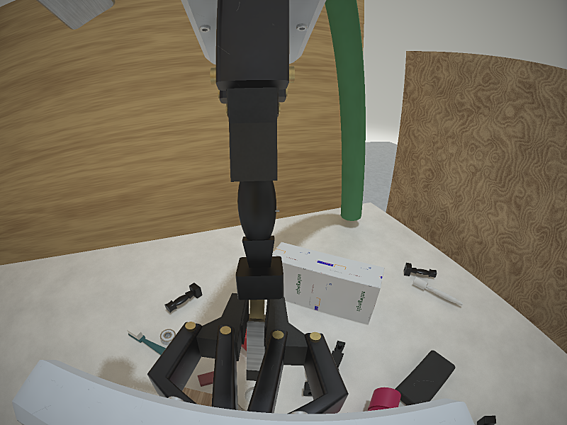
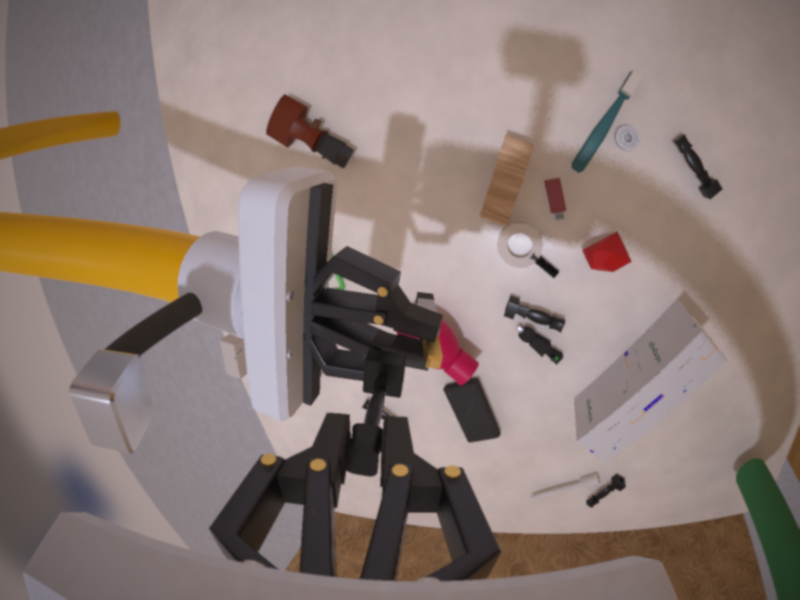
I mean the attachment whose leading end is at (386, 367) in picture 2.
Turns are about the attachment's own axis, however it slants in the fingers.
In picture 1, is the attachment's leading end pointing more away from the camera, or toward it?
Away
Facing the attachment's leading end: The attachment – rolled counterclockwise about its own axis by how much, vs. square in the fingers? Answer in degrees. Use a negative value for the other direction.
3
